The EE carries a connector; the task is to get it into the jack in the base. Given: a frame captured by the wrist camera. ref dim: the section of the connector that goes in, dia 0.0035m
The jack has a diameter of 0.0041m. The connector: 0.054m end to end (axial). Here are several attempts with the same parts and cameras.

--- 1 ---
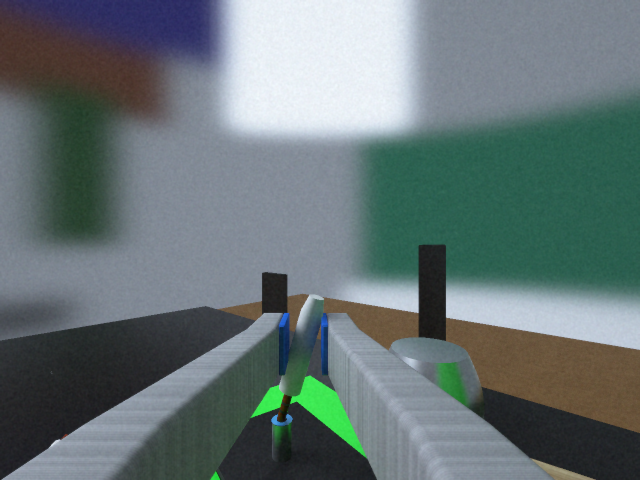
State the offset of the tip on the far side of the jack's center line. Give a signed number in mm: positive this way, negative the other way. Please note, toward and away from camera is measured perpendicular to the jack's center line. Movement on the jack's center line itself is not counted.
-1
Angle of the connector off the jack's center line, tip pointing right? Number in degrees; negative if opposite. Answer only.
-15
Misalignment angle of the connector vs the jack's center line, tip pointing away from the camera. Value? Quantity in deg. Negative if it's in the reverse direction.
7
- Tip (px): [280, 420]
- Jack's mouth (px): [281, 419]
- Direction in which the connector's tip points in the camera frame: [-0.28, 0.96, 0.09]

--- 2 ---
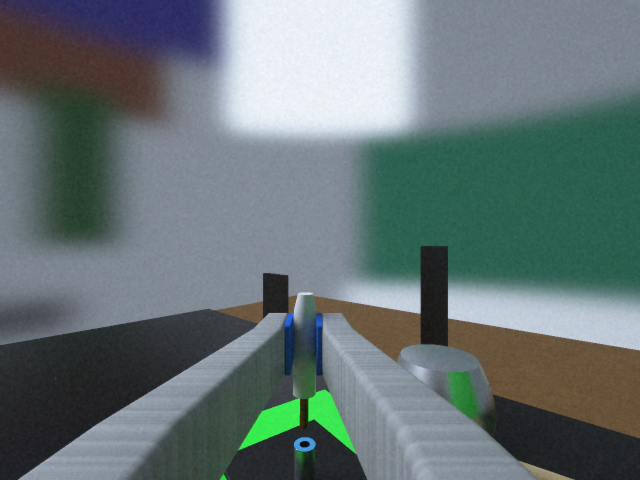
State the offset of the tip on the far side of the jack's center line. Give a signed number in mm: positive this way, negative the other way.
0
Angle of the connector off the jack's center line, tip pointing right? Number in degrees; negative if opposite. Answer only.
-1
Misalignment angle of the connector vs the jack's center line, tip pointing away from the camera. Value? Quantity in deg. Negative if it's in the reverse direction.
0
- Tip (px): [303, 427]
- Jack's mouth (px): [304, 444]
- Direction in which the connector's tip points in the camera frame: [-0.01, 1.00, 0.00]

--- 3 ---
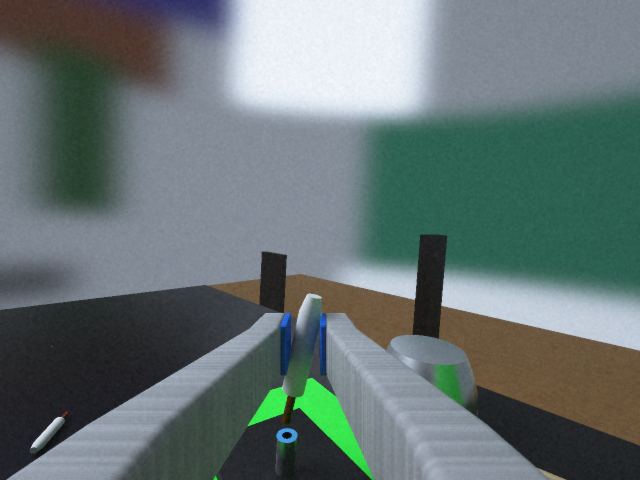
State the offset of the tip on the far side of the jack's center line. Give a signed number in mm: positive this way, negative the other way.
-1
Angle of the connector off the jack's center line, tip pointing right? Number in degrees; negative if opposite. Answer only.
-9
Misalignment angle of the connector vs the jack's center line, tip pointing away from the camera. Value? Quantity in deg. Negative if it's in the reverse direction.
1
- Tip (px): [285, 422]
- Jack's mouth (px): [287, 435]
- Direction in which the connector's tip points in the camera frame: [-0.22, 0.97, 0.07]

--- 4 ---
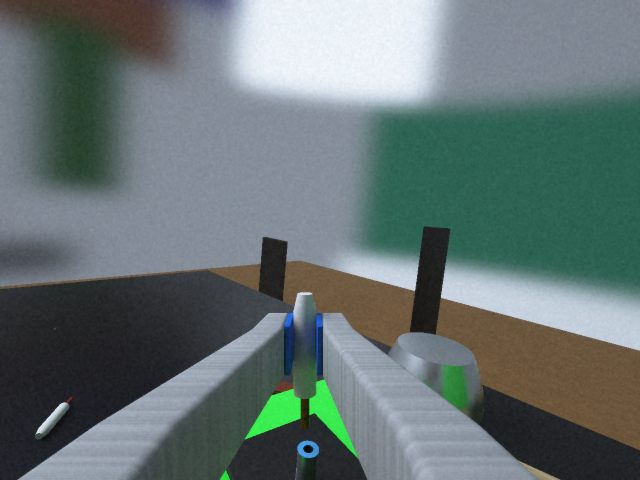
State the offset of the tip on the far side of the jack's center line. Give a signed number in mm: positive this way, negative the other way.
2
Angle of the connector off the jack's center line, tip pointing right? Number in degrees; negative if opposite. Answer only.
6
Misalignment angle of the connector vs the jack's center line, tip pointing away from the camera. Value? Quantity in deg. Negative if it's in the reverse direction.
-6
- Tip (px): [304, 427]
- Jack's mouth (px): [308, 449]
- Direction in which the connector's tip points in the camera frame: [0.00, 1.00, 0.00]

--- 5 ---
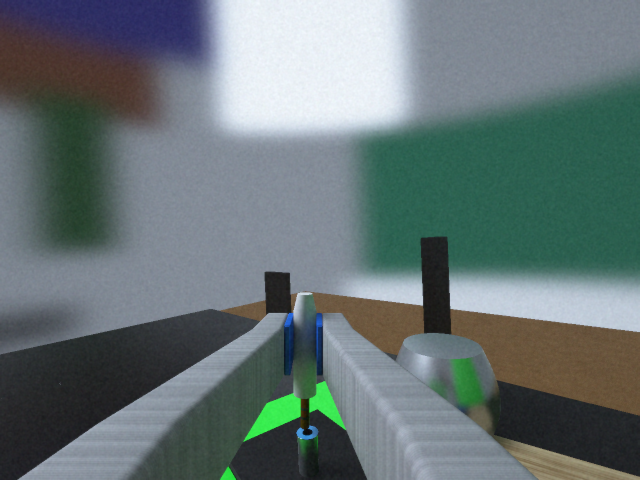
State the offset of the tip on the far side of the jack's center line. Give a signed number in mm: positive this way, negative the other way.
0
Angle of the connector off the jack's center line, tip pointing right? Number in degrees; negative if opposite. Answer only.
-3
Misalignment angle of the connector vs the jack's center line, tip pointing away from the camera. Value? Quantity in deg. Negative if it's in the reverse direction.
0
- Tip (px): [304, 427]
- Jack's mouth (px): [307, 432]
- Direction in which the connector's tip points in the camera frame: [0.00, 1.00, 0.00]

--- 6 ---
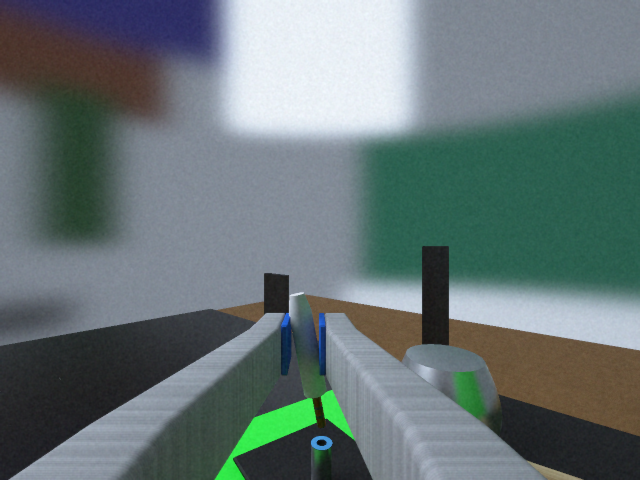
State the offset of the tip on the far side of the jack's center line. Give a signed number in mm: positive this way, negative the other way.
-1
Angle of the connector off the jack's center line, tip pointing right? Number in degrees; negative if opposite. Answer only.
11
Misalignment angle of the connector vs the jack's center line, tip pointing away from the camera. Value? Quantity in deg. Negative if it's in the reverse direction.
0
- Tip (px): [322, 426]
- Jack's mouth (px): [321, 442]
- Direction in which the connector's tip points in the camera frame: [0.19, 0.98, -0.01]

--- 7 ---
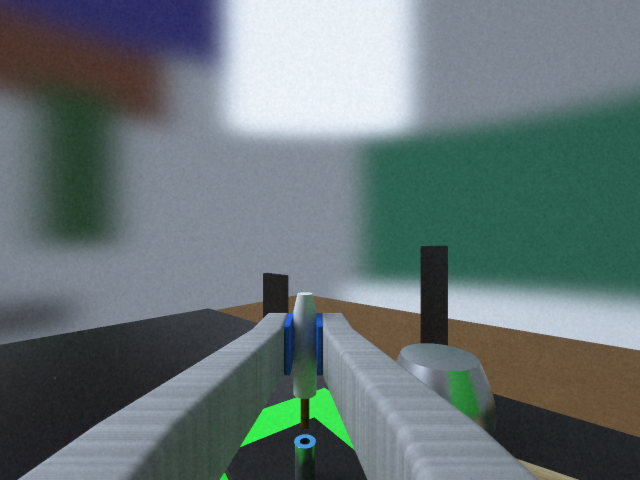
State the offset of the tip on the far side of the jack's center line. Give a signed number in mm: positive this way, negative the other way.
0
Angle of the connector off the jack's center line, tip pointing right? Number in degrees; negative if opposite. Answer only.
0
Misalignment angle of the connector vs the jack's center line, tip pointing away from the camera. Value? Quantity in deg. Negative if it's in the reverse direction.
0
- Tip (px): [304, 427]
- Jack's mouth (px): [304, 441]
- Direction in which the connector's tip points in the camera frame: [0.00, 1.00, 0.00]

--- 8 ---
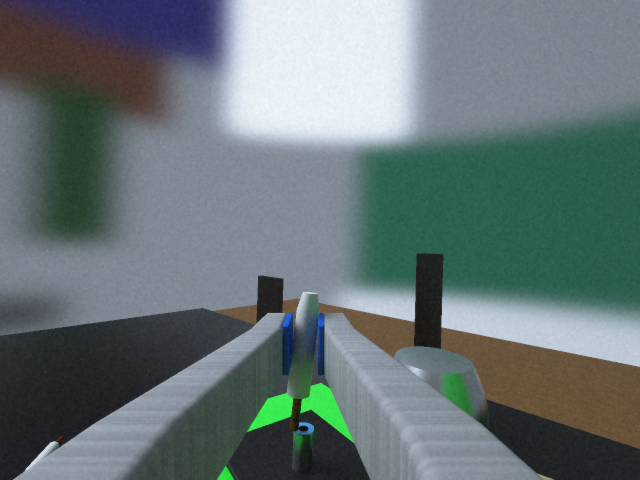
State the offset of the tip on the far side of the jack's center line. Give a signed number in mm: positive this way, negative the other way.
-3
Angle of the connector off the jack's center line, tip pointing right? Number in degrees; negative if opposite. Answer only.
-5
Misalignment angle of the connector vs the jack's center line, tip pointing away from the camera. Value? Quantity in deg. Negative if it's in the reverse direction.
-2
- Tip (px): [293, 429]
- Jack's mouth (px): [303, 428]
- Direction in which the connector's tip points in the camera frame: [-0.12, 0.99, -0.06]
